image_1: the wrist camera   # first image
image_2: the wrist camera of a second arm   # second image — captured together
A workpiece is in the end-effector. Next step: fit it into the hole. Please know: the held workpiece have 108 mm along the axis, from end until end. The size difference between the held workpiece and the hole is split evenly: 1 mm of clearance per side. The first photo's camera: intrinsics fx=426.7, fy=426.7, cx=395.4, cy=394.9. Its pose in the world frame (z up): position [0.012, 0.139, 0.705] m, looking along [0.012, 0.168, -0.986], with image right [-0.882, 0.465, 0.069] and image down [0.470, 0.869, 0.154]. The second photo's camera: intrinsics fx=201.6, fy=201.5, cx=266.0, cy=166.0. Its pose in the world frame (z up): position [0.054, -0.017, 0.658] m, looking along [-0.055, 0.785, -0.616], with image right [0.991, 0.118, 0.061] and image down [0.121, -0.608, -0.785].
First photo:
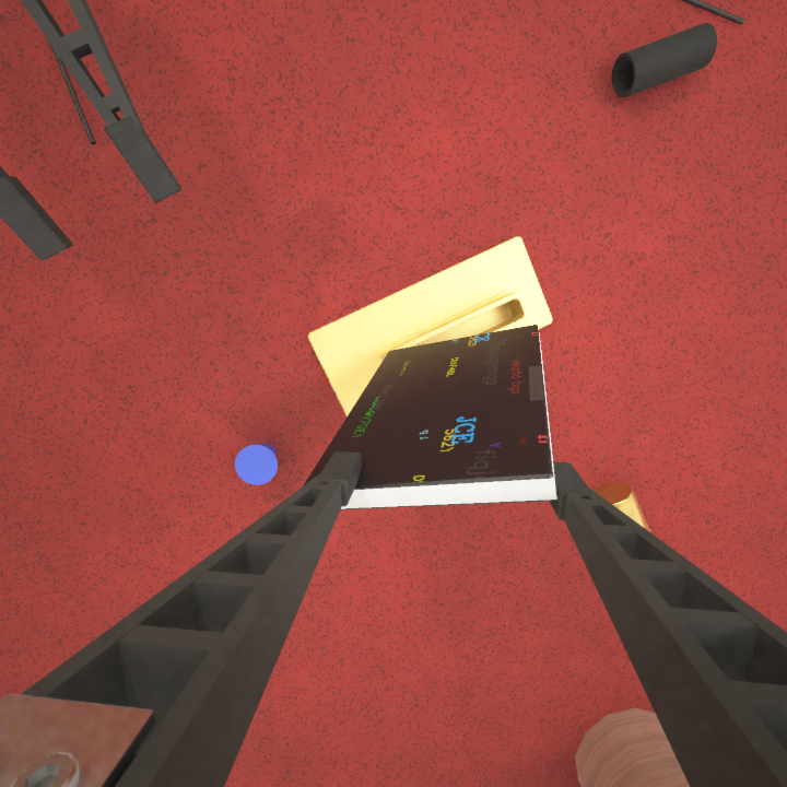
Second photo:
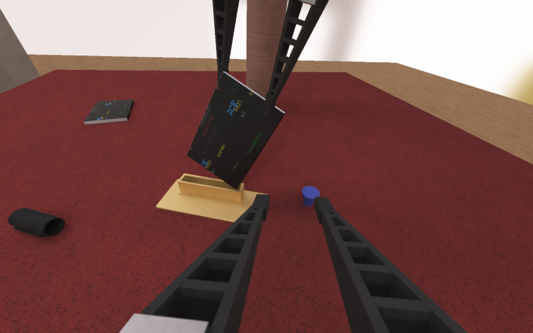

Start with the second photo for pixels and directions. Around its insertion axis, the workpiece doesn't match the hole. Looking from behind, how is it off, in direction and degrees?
Clockwise by 10°

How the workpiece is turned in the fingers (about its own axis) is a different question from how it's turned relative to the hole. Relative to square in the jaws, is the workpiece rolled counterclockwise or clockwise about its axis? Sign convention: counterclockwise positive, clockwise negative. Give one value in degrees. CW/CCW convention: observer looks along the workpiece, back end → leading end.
15

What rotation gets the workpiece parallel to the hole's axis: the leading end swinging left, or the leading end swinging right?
Right

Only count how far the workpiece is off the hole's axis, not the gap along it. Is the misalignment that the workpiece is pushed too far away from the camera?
Yes

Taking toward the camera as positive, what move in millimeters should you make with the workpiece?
1.3 mm
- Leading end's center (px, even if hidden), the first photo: (460,346)
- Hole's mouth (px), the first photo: (456,337)
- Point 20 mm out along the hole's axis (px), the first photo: (464,338)
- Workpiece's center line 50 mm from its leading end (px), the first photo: (445,395)
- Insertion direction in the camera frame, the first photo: [-0.07, -0.15, 0.99]
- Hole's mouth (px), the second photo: (211,182)
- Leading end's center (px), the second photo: (212,171)
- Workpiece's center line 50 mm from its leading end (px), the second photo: (230,138)
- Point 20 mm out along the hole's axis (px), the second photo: (209,170)
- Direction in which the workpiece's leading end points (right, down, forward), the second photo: [-0.51, 0.75, 0.43]
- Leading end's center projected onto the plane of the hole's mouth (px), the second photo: (214,181)
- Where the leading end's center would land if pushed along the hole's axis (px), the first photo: (453,345)
